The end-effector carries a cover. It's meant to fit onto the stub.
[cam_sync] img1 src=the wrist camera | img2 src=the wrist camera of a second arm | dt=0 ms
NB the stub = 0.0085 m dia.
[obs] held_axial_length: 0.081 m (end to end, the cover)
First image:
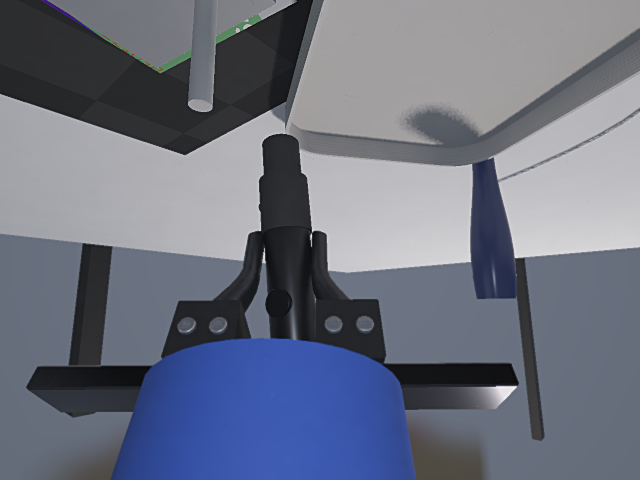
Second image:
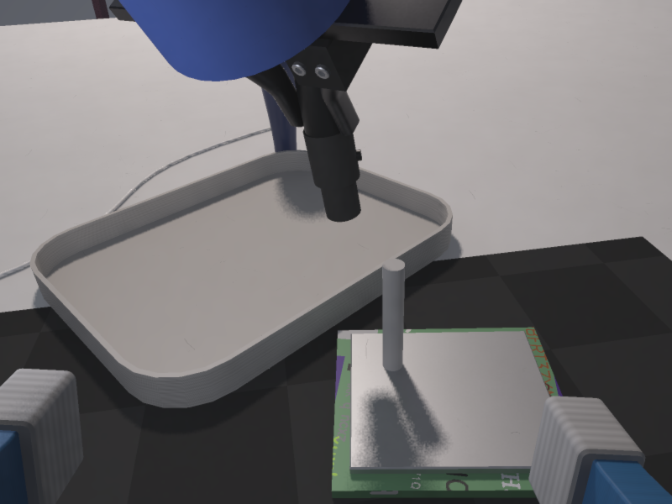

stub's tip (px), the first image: (200, 105)
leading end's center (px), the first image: (280, 143)
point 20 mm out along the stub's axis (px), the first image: (197, 157)
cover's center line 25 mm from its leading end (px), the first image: (284, 203)
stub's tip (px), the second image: (393, 264)
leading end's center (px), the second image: (343, 212)
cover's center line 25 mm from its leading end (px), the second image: (332, 157)
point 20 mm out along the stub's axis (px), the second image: (394, 218)
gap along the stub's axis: 10.0 mm
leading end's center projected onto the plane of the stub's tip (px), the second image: (344, 234)
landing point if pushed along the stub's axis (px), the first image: (280, 120)
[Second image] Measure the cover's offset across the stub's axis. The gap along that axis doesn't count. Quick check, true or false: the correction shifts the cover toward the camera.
True
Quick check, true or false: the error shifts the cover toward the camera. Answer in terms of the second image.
False
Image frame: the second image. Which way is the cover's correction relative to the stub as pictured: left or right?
Right
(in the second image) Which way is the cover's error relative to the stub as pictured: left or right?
Left
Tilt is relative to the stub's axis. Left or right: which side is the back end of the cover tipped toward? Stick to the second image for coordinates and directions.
Left
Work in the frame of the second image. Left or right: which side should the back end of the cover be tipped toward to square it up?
Right
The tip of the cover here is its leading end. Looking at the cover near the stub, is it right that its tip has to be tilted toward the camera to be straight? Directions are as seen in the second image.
Yes
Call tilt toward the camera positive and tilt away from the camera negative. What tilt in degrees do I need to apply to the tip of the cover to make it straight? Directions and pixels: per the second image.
+3°
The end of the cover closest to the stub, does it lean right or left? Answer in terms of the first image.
It leans left.
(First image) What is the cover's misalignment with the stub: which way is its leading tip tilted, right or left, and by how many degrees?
Left, 4 degrees
